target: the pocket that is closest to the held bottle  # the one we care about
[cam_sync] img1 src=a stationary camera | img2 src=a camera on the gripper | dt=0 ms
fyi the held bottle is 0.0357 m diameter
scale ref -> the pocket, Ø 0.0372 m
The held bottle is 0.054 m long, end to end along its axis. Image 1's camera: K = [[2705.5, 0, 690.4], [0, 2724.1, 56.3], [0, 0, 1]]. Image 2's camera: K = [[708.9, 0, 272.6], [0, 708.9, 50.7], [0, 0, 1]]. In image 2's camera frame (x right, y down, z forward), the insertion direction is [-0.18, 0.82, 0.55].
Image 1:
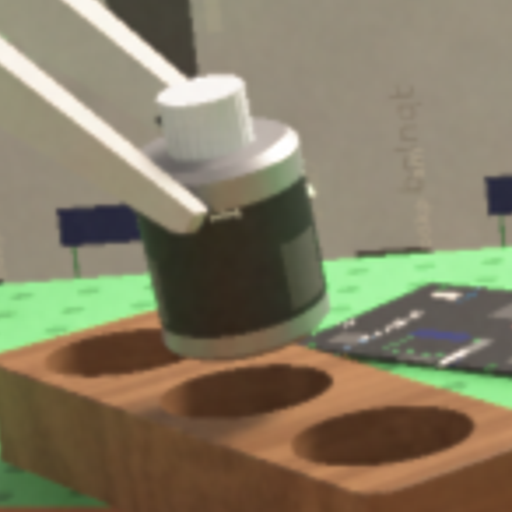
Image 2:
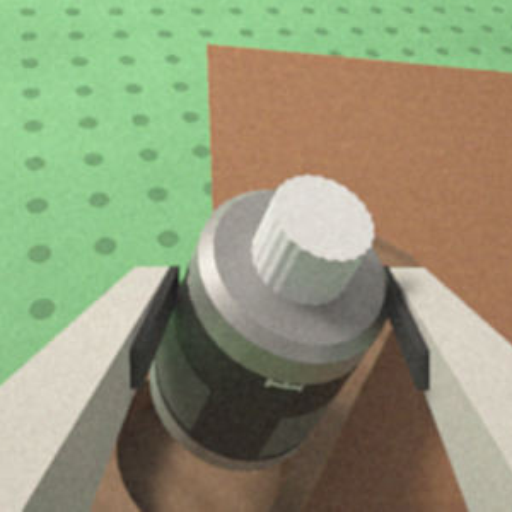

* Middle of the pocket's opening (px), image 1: [246, 390]
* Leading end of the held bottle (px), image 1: [249, 329]
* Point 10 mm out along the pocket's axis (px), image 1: [241, 345]
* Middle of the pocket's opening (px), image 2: [205, 440]
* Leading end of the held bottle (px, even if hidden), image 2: [233, 384]
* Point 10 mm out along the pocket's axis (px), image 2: [211, 415]
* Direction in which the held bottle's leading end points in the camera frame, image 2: [-0.31, 0.78, 0.55]
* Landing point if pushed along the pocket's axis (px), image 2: [223, 422]
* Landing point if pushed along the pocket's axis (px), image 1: [256, 396]
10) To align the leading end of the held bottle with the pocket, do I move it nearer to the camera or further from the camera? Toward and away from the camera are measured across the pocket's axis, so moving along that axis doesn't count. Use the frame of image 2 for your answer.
Nearer
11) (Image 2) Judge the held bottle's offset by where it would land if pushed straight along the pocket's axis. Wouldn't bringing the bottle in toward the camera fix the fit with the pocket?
Yes
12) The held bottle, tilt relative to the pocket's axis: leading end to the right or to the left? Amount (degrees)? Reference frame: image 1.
5° right
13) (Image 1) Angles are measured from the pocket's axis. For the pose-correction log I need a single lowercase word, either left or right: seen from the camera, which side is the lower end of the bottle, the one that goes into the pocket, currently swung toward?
right
